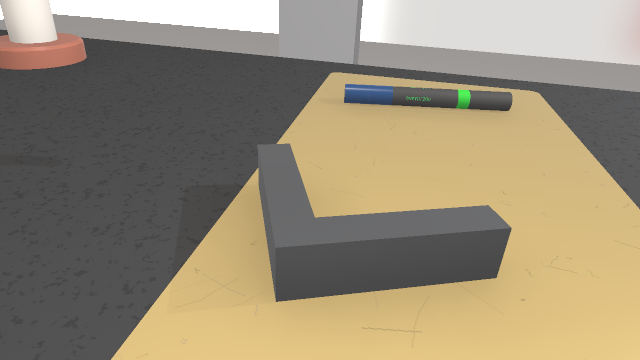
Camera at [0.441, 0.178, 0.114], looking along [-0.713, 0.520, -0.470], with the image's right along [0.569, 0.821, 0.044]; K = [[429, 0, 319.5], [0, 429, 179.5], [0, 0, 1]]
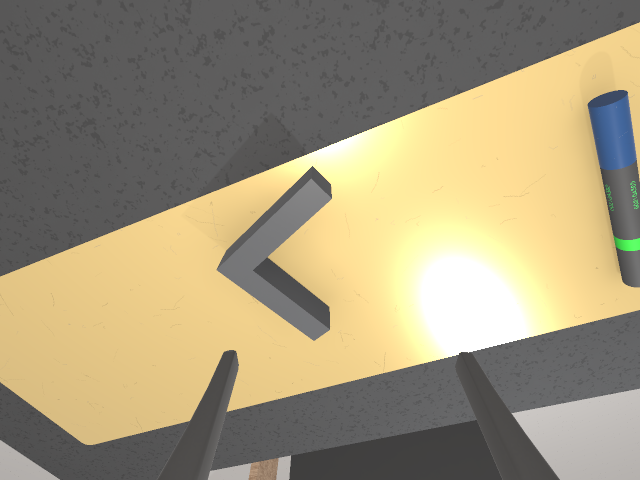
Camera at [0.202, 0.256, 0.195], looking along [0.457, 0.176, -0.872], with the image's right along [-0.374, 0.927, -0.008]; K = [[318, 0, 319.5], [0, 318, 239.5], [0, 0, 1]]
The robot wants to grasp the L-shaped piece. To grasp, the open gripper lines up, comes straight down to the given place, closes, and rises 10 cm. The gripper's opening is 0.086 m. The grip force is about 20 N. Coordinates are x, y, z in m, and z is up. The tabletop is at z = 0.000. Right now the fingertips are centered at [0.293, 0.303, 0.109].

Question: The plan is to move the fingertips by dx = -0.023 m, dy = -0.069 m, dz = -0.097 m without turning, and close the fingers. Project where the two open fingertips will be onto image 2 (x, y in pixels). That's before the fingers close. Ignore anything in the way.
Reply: [172, 167] and [318, 168]

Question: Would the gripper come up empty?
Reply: Yes

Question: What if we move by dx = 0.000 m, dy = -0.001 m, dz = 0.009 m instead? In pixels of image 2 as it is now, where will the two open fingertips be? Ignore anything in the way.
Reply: [228, 376] and [462, 378]

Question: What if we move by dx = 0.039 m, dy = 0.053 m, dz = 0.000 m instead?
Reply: [323, 439] and [504, 441]

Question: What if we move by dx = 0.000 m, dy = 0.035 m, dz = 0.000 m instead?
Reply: [319, 380] and [529, 382]

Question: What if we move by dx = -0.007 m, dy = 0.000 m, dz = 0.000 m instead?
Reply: [242, 347] and [466, 349]

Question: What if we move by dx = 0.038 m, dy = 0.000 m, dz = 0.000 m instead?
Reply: [216, 412] and [408, 413]

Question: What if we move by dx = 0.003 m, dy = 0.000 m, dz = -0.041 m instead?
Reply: [254, 297] and [423, 298]

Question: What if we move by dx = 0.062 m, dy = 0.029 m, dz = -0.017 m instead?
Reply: [267, 420] and [425, 421]
